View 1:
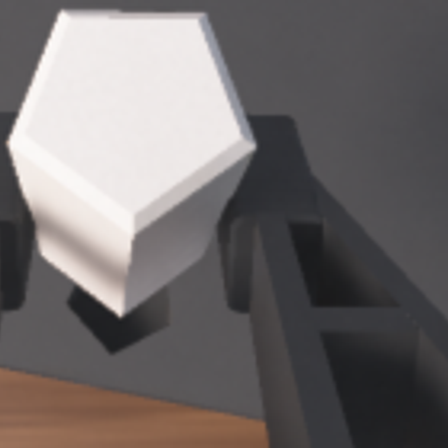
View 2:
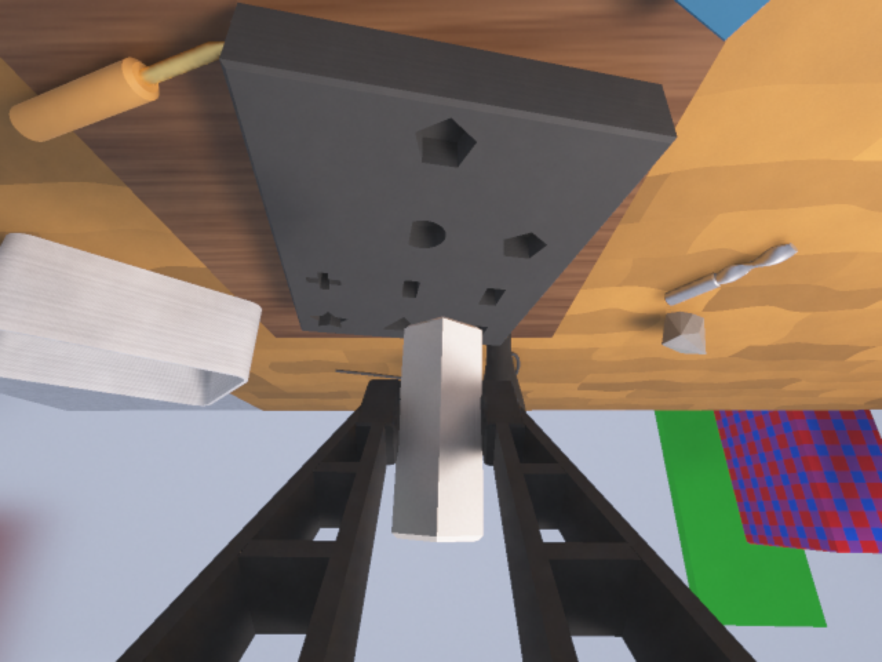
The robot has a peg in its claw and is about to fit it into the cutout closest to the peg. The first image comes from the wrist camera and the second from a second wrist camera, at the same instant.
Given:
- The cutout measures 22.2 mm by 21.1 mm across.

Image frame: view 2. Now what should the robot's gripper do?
Turn the peg 10° clockwise, as seen from its tail end. Then slide it straight in.
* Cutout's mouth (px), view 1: [122, 295]
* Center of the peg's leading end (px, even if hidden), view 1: [122, 231]
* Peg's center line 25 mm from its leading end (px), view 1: [126, 186]
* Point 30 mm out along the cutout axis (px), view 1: [121, 275]
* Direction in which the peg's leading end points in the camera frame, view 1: [-0.02, 0.42, 0.91]
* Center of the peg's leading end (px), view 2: [442, 330]
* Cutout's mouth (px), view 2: [444, 145]
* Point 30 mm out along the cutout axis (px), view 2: [444, 212]
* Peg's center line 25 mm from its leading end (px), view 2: [440, 416]
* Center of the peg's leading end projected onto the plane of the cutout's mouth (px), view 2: [443, 145]
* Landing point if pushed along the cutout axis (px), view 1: [123, 295]
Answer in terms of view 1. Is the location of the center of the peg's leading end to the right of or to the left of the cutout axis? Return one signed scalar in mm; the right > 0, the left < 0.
0
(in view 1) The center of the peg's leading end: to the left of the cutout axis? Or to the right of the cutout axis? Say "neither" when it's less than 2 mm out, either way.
neither
